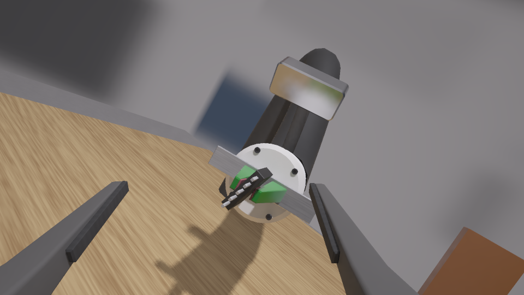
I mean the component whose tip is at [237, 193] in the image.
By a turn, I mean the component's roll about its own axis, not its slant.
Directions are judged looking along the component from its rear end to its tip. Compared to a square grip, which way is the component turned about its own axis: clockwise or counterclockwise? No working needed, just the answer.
counterclockwise
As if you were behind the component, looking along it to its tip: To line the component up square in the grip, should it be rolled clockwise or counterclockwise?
clockwise
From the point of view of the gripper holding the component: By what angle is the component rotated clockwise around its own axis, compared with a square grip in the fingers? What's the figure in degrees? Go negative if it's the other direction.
-19
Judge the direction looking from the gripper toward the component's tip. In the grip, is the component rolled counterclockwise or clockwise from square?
counterclockwise
